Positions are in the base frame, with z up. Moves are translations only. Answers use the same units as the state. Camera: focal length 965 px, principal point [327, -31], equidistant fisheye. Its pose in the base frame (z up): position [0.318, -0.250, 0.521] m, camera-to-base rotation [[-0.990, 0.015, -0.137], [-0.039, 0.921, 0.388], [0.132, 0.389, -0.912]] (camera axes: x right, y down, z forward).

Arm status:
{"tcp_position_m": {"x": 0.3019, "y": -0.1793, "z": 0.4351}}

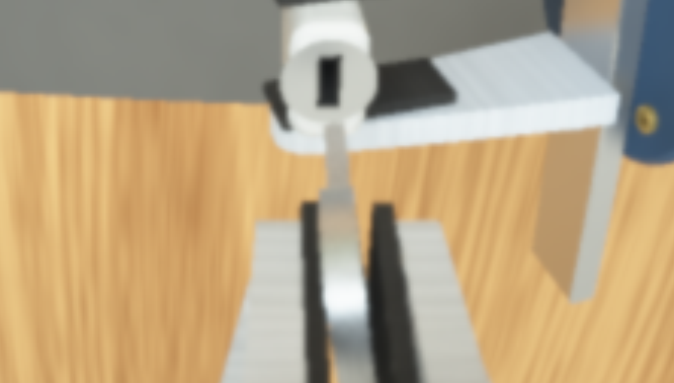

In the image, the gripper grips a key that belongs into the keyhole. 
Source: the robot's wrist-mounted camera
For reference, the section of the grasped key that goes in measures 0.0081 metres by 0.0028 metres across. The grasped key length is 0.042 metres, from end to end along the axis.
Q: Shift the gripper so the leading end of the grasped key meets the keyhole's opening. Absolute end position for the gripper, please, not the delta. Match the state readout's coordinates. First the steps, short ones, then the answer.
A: Now at {"x": 0.3019, "y": -0.1793, "z": 0.4351}
Move by {"x": -0.0005, "y": -0.0019, "z": -0.0114}
x: 0.3019 - 0.0005 = 0.3014
y: -0.1793 - 0.0019 = -0.1812
z: 0.4351 - 0.0114 = 0.4237
=> {"x": 0.3014, "y": -0.1812, "z": 0.4237}
